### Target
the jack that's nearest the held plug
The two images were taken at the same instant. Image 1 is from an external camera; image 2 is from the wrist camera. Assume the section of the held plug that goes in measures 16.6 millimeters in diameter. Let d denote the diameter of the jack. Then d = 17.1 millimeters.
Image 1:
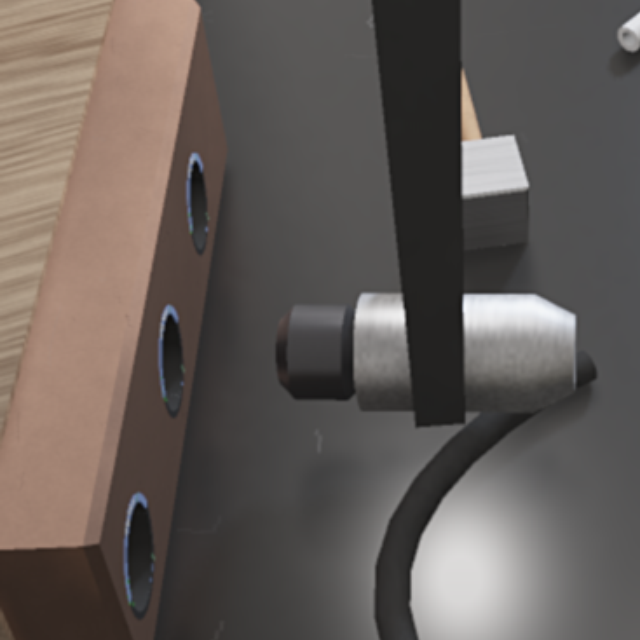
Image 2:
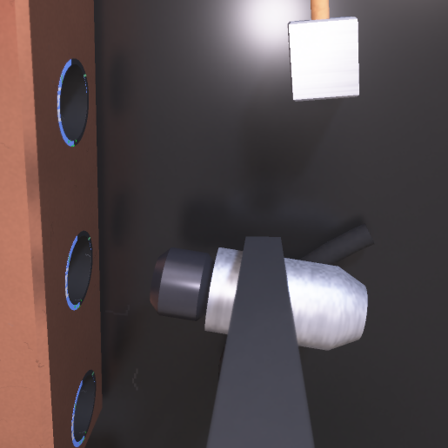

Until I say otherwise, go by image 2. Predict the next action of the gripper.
Swing the held plug's rear end 4.4° toward the top of the picture, pivoting on its tip. Shift the held plug 0.8 mm toward the top of the picture and 1.3 mm away from the viewer. Then slide it straight in.
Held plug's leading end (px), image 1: [282, 352]
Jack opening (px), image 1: [171, 361]
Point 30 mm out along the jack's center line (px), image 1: [345, 355]
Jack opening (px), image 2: [79, 269]
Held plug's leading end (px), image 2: [156, 279]
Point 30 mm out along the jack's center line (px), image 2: [200, 279]
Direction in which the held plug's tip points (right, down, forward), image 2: [-0.99, -0.16, 0.01]
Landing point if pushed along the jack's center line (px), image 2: [77, 272]
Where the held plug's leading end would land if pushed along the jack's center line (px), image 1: [170, 356]
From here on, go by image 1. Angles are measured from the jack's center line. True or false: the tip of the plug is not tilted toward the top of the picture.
False
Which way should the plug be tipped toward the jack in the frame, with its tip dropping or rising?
dropping
